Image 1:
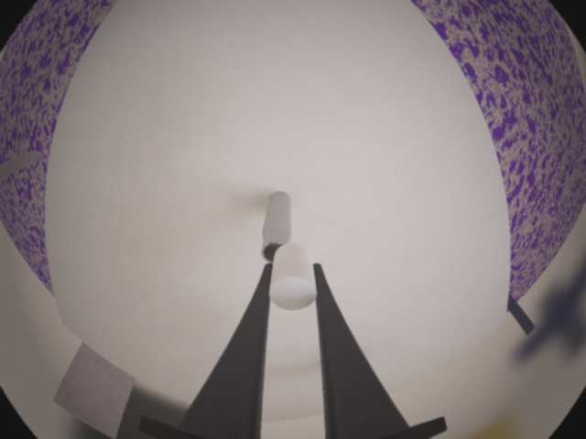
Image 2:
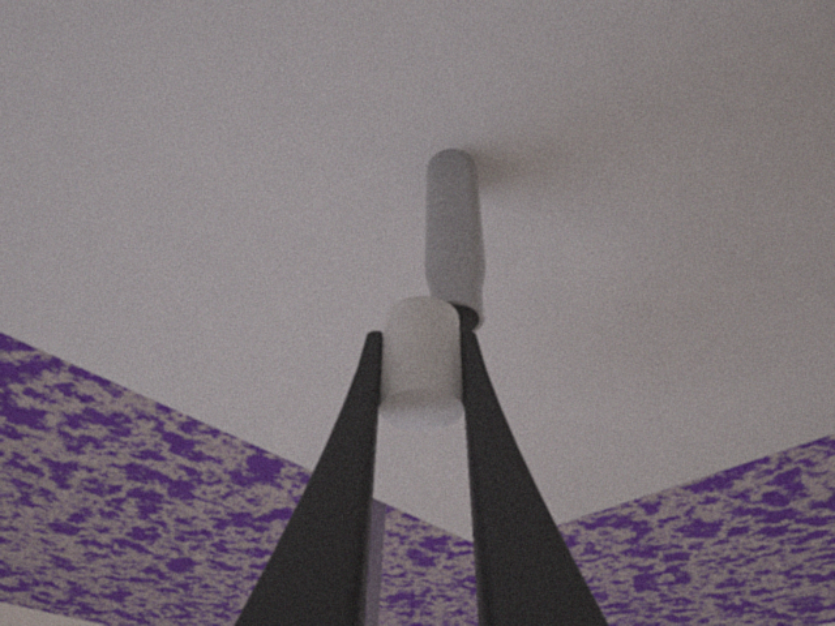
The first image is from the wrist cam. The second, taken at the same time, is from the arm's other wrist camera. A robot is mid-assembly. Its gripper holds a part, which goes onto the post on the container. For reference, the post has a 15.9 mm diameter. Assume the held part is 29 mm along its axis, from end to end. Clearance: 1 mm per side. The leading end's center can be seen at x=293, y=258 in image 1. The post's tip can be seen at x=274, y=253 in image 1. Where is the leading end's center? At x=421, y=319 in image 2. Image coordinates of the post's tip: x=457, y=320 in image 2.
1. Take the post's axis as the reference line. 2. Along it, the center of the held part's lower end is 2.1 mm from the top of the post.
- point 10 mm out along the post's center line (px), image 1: x=273, y=264
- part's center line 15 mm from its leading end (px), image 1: x=293, y=275
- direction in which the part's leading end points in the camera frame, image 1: [0.00, -0.39, 0.92]
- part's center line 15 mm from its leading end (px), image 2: x=421, y=363
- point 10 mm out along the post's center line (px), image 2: x=457, y=346
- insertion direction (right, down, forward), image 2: [0.02, -0.72, 0.70]
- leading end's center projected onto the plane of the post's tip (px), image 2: x=421, y=314
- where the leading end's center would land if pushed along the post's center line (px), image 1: x=292, y=256
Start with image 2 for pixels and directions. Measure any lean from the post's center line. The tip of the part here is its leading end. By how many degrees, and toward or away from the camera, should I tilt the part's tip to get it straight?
4 degrees, away from the camera.
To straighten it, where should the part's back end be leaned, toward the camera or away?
It should be leaned toward the camera.
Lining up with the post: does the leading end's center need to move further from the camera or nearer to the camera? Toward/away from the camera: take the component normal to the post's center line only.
further
